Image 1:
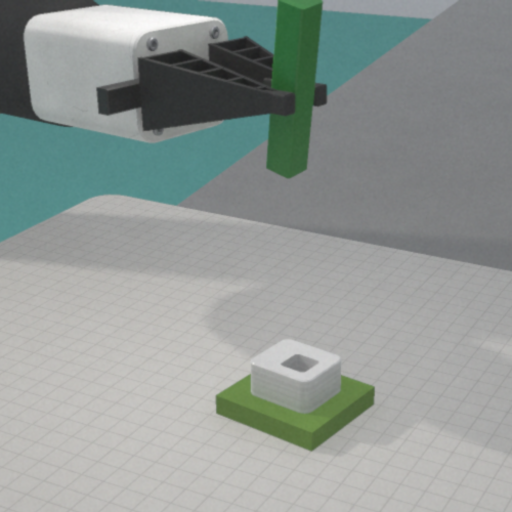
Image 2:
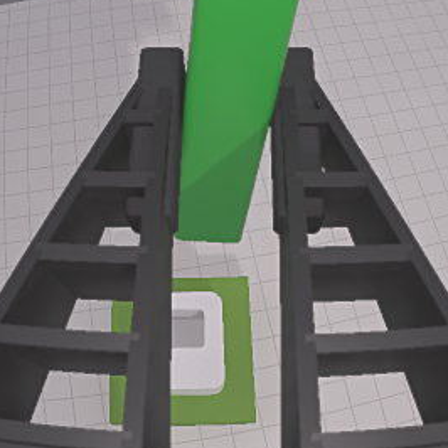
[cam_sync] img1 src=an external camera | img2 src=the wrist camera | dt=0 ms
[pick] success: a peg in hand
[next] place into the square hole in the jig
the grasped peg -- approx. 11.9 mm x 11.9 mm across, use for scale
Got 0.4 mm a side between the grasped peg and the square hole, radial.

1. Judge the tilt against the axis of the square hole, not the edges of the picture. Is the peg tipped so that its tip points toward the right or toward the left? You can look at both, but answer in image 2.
Its tip points toward the left.
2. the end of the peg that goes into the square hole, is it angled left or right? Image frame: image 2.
left
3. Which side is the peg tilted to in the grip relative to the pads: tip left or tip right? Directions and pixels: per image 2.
Left
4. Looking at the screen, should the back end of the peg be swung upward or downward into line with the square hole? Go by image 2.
downward
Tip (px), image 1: [286, 168]
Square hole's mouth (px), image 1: [300, 363]
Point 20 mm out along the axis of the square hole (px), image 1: [300, 320]
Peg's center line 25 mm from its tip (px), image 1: [291, 107]
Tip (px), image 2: [208, 213]
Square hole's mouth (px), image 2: [184, 328]
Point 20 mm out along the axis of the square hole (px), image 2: [180, 311]
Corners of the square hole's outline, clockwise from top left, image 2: [163, 309], [204, 308], [205, 347], [163, 348]
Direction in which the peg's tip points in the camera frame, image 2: [-0.12, 0.70, 0.71]
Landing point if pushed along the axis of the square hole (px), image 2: [213, 329]
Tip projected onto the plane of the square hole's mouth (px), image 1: [286, 371]
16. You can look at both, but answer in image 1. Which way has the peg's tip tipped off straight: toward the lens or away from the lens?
Away from the lens, by 11°.
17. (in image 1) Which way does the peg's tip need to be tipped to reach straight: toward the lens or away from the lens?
Toward the lens, by 11°.
